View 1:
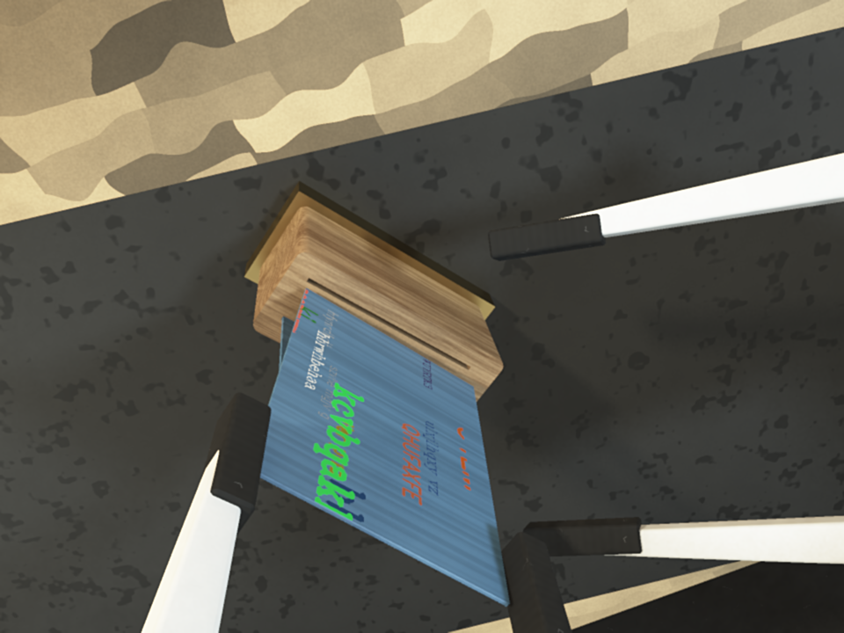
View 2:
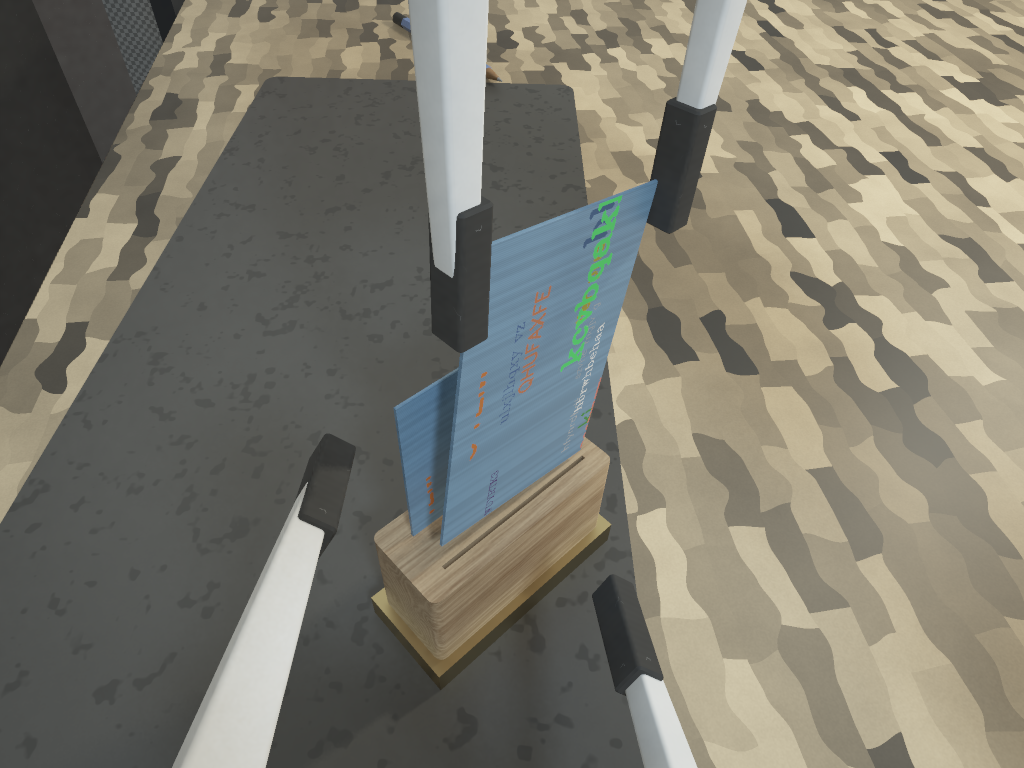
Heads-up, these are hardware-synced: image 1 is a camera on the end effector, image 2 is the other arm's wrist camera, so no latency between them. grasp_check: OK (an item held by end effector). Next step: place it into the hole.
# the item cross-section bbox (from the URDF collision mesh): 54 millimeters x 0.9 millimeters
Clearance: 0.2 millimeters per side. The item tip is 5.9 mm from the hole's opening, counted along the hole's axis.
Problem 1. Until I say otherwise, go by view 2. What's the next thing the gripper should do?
Tilt the item's back end 6° left and 5° to the near side, pivoting on its tip. Move the item 1 mm right and 1 mm to the near side. Then guide it straight in.
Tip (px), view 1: (391, 339)
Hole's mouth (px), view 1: (392, 325)
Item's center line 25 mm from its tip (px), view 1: (389, 381)
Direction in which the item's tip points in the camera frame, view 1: [-0.02, -0.38, 0.92]
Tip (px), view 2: (515, 493)
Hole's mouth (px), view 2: (518, 508)
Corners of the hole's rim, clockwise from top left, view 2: (444, 563), (579, 457), (582, 459), (447, 567)
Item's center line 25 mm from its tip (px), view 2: (529, 430)
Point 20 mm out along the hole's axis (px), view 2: (520, 465)
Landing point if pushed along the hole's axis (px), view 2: (515, 505)
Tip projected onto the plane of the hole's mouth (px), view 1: (389, 329)
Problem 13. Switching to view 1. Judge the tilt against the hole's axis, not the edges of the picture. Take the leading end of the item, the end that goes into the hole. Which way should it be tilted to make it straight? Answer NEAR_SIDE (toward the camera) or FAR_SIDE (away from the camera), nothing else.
NEAR_SIDE
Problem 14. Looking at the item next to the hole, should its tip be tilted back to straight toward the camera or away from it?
Its tip should be tilted back toward the camera.
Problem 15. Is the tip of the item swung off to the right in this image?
Yes.
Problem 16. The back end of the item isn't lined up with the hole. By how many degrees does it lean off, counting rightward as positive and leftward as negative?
-5°
